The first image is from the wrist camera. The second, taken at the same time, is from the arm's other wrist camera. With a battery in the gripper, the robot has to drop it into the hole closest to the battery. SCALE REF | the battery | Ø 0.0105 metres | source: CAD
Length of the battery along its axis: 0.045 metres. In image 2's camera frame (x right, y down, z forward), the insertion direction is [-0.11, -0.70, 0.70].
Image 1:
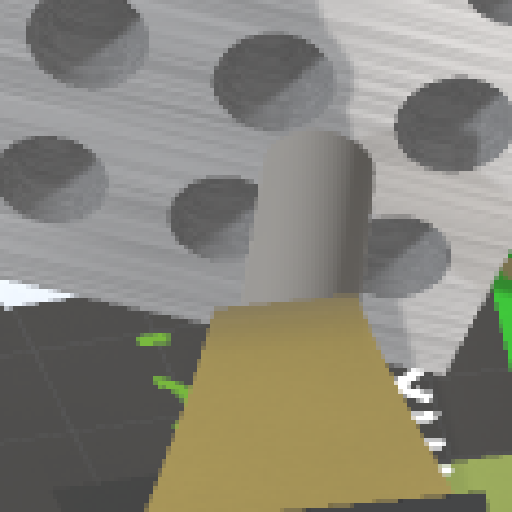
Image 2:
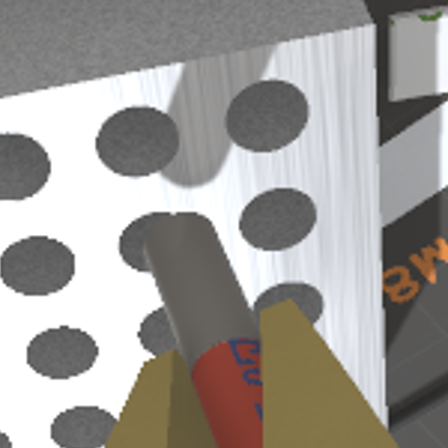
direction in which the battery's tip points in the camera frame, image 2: [-0.24, -0.71, 0.66]

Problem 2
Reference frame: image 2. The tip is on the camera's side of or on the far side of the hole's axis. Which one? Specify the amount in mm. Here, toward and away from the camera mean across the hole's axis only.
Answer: camera's side, 5 mm
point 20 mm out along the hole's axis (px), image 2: (174, 335)
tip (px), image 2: (178, 239)
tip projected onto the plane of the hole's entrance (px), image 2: (172, 210)

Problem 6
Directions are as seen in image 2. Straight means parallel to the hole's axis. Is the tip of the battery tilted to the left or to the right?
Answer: The tip is tilted to the left.

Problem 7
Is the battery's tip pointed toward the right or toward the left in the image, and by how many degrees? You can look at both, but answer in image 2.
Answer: Toward the left, 7°

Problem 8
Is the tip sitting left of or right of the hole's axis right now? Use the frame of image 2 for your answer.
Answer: right

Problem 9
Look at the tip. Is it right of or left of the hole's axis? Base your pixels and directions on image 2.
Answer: right
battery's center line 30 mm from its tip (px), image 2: (241, 392)
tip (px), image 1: (319, 166)
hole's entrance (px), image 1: (274, 83)
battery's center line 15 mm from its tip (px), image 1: (302, 290)

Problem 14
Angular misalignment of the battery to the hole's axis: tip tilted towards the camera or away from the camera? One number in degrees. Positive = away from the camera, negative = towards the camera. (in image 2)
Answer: -3

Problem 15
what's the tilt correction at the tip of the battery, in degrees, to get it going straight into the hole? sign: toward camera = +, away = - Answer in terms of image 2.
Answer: -3°
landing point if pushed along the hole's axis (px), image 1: (319, 120)
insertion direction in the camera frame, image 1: [0.06, -0.75, 0.66]
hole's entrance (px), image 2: (157, 243)

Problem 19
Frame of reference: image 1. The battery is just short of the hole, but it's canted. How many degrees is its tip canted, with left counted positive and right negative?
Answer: -5°

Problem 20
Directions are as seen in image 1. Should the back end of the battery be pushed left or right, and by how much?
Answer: Right, 5°

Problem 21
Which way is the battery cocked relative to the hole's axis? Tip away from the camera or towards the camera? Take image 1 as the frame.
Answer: towards
